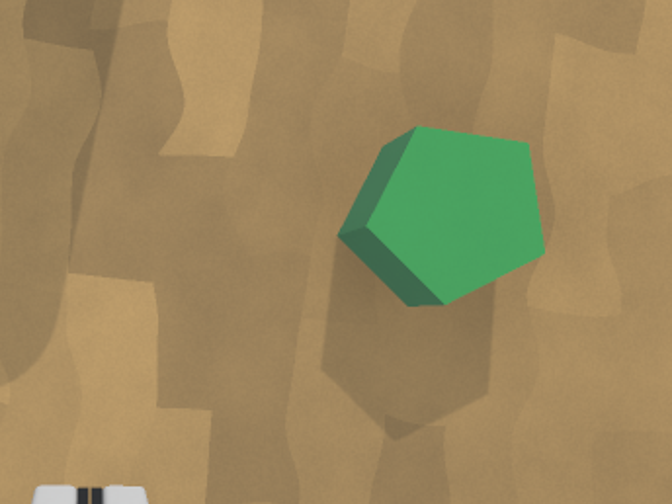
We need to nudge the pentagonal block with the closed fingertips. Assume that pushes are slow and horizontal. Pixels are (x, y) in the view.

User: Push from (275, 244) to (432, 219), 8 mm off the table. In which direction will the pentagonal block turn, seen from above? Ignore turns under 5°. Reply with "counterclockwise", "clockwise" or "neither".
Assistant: neither
